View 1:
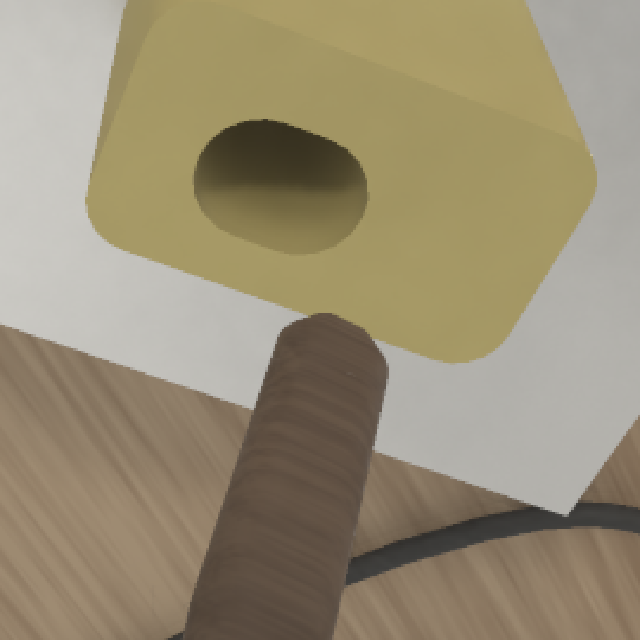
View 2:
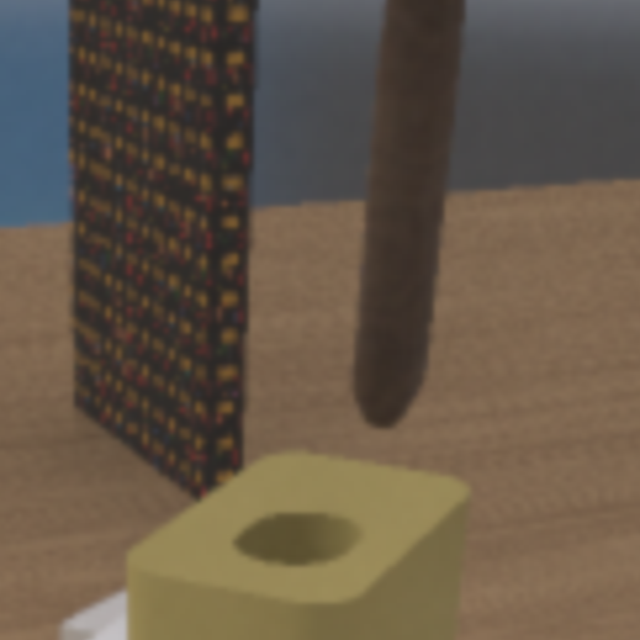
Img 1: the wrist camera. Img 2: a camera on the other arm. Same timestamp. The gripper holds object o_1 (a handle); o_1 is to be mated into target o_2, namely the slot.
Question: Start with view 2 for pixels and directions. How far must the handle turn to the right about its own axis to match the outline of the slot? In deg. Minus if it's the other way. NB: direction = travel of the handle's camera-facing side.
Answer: 1
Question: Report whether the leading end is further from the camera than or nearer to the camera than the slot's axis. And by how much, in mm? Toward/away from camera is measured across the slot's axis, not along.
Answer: further, 5.6 mm
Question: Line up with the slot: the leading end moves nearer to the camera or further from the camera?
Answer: nearer
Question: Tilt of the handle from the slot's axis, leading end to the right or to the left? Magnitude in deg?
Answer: left, 1°
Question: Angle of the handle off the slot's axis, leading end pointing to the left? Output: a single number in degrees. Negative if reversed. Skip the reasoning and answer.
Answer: 1
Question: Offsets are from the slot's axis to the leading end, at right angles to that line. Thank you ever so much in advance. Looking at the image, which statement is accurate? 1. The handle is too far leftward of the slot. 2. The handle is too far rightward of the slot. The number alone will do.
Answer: 2
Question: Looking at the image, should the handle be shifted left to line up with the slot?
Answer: Yes
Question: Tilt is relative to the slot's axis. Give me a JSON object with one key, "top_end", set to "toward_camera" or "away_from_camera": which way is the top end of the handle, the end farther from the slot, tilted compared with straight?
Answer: {"top_end": "toward_camera"}
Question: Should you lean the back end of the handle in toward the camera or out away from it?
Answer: away
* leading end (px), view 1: (338, 336)
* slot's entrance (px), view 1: (280, 188)
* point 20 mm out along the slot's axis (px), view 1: (284, 296)
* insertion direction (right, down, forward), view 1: [0.06, -0.58, 0.81]
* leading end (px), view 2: (385, 415)
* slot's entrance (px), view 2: (299, 537)
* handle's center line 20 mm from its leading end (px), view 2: (402, 237)
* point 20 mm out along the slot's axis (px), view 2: (308, 356)
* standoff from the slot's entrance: 12.4 mm
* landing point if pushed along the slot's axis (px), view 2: (377, 524)
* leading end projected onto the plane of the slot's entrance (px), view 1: (332, 268)
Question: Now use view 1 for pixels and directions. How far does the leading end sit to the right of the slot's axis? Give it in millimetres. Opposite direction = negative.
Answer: 4.5
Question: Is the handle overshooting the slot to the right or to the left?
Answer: right
